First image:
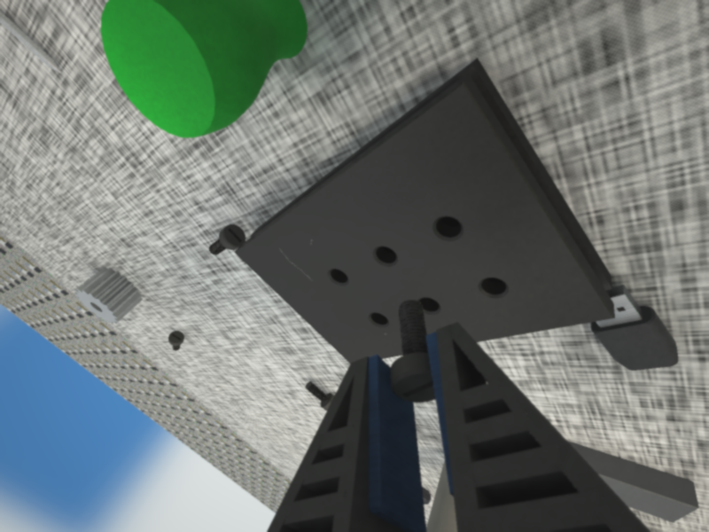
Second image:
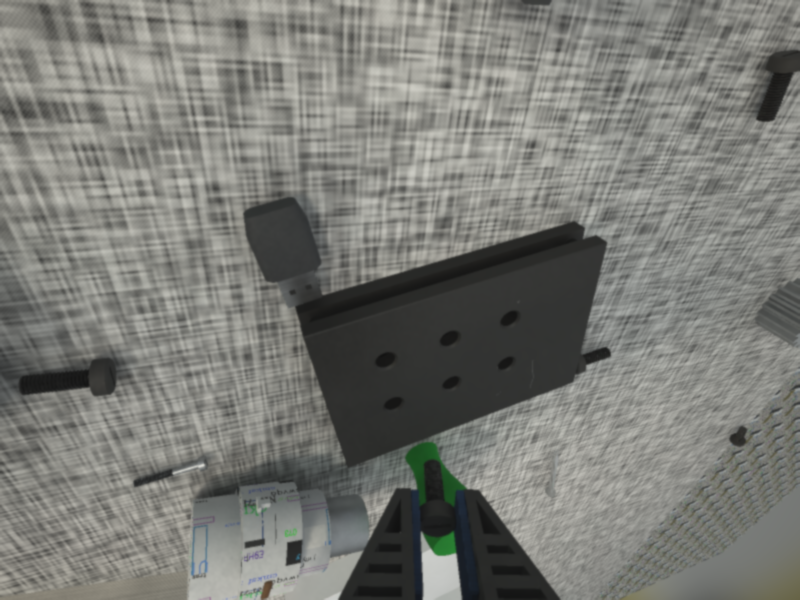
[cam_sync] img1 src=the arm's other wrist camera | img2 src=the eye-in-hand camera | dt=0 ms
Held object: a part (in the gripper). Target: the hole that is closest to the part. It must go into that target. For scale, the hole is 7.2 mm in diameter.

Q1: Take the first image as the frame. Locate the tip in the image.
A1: (410, 307)
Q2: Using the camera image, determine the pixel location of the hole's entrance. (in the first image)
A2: (447, 229)
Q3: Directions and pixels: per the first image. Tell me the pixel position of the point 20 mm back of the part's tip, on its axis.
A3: (419, 379)
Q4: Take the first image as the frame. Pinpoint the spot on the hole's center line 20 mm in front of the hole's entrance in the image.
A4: (430, 275)
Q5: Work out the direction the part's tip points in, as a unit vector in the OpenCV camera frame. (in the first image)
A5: [0.04, -0.65, 0.76]
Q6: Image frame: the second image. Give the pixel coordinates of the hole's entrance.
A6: (393, 404)
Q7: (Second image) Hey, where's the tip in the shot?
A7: (432, 464)
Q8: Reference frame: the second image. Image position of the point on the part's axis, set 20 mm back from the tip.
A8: (436, 520)
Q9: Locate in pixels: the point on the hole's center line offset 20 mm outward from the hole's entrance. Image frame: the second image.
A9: (412, 447)
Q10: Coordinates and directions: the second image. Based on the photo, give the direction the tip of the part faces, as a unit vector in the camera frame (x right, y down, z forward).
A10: [0.01, -0.47, 0.88]
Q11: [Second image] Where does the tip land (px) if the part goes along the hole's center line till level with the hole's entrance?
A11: (402, 400)
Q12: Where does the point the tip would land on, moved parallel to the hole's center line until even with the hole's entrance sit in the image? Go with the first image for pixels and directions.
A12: (439, 235)
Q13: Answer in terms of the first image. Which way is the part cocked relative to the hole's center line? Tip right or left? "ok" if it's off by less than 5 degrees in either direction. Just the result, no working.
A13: left
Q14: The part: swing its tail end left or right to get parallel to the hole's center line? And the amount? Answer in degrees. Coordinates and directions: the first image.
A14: left, 20 degrees
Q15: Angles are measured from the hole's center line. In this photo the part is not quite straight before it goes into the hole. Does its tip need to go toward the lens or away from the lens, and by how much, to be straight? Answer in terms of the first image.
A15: Toward the lens, 8°
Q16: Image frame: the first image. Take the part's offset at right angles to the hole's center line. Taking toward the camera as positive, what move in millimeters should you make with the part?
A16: 3.4 mm
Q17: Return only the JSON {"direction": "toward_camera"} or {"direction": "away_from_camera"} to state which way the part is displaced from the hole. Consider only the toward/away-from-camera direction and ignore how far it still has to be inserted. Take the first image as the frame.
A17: {"direction": "away_from_camera"}
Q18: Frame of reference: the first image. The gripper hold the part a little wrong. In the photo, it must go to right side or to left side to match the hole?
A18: Right side
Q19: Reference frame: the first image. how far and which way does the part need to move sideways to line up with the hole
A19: 1.6 mm right
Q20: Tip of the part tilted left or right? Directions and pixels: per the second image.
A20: Right
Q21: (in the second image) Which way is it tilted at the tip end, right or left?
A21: right
